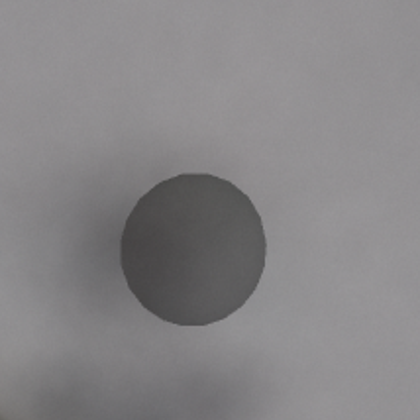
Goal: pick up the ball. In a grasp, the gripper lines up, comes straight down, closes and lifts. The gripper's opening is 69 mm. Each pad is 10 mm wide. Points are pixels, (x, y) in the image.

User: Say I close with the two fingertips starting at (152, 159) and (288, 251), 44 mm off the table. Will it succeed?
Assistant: No
